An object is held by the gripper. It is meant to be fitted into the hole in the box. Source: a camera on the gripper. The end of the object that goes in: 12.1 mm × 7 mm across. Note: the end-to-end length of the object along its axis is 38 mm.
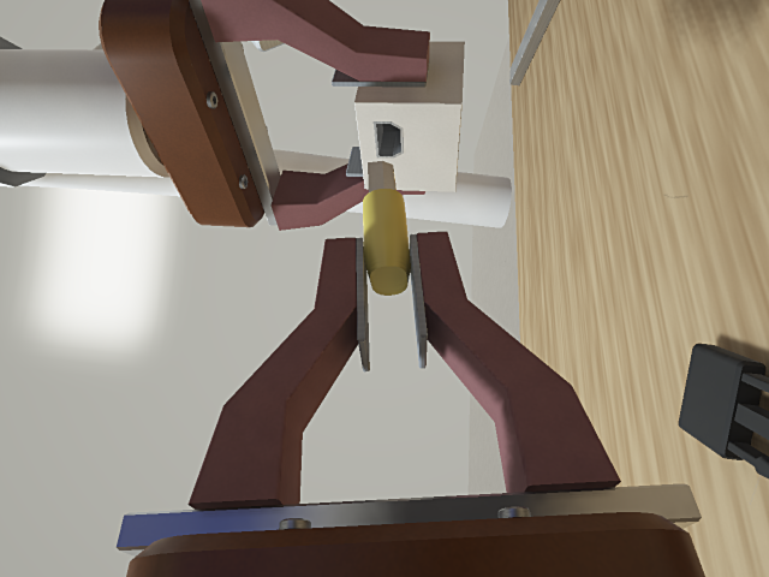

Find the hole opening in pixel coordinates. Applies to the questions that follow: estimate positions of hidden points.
[389, 140]
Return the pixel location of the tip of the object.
[382, 176]
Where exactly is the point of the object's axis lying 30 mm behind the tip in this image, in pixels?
[387, 256]
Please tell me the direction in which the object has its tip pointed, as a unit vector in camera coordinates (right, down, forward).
[-0.04, -0.80, 0.60]
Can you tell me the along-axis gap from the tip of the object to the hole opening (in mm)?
19.5 mm
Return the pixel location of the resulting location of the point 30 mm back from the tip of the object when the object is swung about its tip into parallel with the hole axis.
[368, 257]
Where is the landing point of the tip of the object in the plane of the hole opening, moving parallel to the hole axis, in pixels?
[389, 133]
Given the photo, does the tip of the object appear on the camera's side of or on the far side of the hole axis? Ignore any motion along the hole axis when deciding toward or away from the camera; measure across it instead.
Camera's side
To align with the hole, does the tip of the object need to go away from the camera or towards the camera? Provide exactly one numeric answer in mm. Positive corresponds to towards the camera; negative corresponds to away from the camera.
-2.6
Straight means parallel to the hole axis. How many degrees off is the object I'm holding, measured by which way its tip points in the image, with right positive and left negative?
-9°
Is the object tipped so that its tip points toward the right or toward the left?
Its tip points toward the left.
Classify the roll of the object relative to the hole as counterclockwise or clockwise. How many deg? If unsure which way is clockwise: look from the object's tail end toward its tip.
Counterclockwise, 3°
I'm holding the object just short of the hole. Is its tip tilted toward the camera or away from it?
Away from the camera.
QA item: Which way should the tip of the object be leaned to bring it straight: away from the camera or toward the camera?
The tip should be leaned 2° toward the camera.
